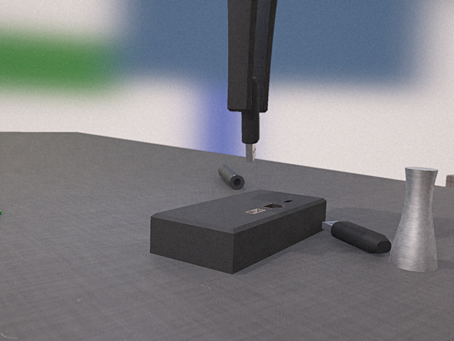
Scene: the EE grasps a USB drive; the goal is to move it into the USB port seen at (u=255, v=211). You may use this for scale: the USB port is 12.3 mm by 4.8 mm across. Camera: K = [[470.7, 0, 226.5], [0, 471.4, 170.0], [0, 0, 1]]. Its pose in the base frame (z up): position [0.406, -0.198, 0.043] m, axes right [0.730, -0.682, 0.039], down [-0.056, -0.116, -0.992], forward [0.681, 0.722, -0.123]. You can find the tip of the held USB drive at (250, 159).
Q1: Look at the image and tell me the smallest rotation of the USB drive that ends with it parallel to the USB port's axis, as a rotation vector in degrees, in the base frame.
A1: [-7, 11, 0]
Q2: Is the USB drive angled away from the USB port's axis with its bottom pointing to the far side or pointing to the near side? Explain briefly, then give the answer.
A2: If it were straight, the USB drive would be seen about 84° from end-on
It's seen about 72° from end-on
Its rear end leans 84 - 72 = 12° to the near side, so its bottom points to the far side
Answer: Far side
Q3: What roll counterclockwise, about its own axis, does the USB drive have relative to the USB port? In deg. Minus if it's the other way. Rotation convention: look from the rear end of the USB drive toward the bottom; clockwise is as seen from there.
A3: 21
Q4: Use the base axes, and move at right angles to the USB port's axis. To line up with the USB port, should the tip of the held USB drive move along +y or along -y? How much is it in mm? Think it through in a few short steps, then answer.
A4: Move right ≈ 4.2 mm, along [0.69, -0.73, 0.00]
Move to the far side ≈ -49.7 mm, along [0.73, 0.69, 0.00]
y: 4.2 × -0.73 + -49.7 × 0.69 = -37.4 mm
Answer: 37.4 mm -y
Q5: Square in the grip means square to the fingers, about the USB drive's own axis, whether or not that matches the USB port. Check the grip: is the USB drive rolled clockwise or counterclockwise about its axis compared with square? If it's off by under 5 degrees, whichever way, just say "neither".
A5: Counterclockwise
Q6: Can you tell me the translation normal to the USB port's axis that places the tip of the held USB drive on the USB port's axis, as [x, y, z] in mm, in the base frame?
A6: [-33.2, -37.2, 0.0]
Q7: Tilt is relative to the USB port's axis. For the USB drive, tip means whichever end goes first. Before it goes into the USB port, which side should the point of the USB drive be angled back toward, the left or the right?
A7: It should be angled back toward the left.
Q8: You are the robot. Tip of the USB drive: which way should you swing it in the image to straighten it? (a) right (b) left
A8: b
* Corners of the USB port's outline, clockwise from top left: (245, 212), (257, 208), (265, 210), (253, 213)
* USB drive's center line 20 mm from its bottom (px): (250, 128)
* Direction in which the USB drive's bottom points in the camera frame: [0.03, 0.94, 0.33]
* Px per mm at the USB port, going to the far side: 0.4
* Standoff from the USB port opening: 23.5 mm
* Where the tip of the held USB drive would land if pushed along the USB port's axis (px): (249, 195)
